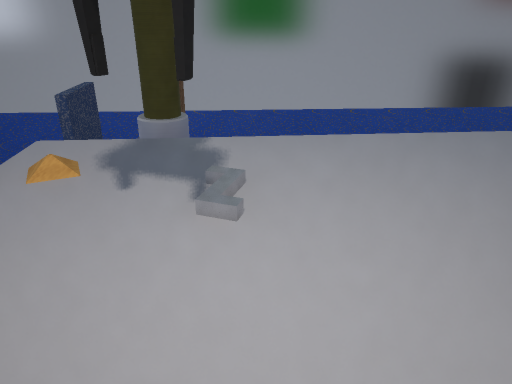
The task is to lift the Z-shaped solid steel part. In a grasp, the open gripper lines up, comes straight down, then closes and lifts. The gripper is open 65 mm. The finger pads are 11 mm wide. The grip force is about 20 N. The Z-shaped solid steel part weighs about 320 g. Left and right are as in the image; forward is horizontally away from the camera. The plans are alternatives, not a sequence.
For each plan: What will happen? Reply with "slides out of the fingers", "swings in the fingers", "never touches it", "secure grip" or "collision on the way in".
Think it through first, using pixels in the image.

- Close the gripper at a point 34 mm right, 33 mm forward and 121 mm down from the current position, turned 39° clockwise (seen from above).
Open fingertips: [187, 193] and [217, 219]
Their height above the table: 10 mm
Way in: clear.
The fingers overlap it by 6 mm from their tips.
They meet a corner or a slope.
That's too steep for friction to hold.
Answer: slides out of the fingers

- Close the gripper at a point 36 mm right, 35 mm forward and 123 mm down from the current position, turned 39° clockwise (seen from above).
Open fingertips: [190, 194] and [220, 220]
Their height above the table: 8 mm
Way in: clear.
The fingers overlap it by 8 mm from their tips.
They meet a corner or a slope.
That's too steep for friction to hold.
Answer: slides out of the fingers

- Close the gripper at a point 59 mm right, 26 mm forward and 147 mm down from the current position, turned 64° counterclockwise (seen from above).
Open fingertips: [201, 246] and [251, 221]
Their height above the table: -16 mm
Way in: a finger hits the table at [247, 205].
Answer: collision on the way in
